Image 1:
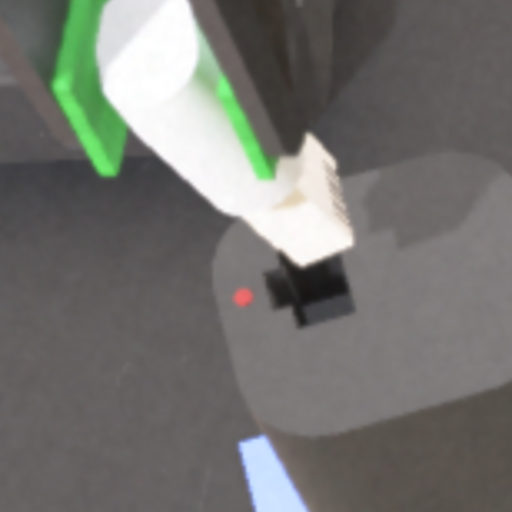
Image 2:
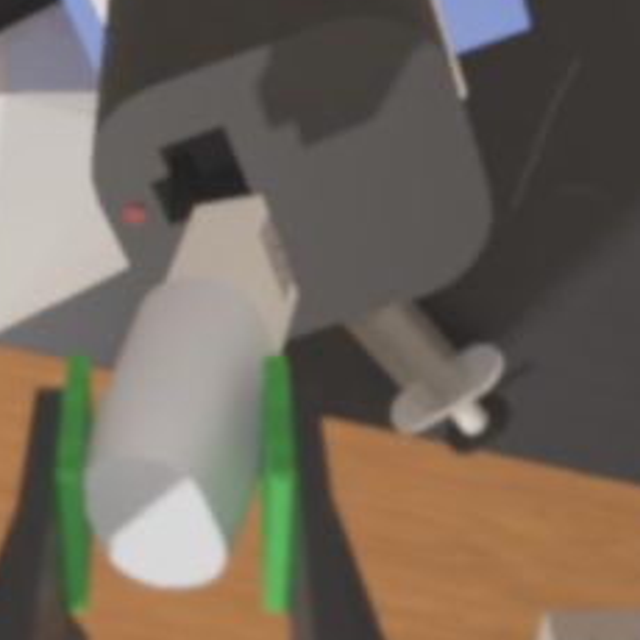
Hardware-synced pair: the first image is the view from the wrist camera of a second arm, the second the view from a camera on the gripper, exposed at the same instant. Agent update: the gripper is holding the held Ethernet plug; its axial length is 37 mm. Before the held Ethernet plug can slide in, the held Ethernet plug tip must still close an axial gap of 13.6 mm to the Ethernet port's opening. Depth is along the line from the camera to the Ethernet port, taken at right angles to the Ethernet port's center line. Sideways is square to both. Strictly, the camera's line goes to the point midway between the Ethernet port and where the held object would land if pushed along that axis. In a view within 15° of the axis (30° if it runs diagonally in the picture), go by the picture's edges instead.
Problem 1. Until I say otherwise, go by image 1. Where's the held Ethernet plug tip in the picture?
(318, 213)
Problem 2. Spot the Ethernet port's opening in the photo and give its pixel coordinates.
(315, 278)
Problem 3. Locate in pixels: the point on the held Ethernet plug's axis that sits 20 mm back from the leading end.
(231, 127)
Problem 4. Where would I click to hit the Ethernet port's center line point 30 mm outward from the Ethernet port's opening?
(251, 137)
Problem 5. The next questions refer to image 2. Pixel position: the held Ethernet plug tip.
(248, 249)
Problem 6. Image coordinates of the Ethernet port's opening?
(211, 186)
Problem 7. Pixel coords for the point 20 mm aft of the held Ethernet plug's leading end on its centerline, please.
(201, 383)
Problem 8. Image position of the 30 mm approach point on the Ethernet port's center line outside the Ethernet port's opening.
(215, 355)
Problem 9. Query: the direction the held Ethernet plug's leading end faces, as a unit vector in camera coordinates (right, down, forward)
[0.23, -0.69, 0.69]
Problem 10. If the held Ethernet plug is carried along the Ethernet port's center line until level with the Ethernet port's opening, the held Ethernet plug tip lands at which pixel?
(244, 179)
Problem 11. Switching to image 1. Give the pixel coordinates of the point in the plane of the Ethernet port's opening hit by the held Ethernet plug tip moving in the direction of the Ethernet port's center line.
(344, 273)
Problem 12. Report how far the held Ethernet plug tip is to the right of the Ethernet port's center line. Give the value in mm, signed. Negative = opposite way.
3
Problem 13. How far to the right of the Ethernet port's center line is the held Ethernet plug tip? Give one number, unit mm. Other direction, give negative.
3
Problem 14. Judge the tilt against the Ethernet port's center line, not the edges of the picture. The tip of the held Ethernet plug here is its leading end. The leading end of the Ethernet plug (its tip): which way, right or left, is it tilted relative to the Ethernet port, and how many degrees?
Right, 14.0°
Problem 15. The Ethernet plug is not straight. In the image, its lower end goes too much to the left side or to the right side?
right
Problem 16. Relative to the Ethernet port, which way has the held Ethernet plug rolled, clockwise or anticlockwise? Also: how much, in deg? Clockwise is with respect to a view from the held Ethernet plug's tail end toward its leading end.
2.0° clockwise
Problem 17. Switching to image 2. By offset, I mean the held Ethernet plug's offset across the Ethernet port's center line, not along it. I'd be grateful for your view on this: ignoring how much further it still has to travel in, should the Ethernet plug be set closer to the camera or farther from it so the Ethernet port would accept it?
farther
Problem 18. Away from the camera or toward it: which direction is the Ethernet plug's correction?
Away from the camera.
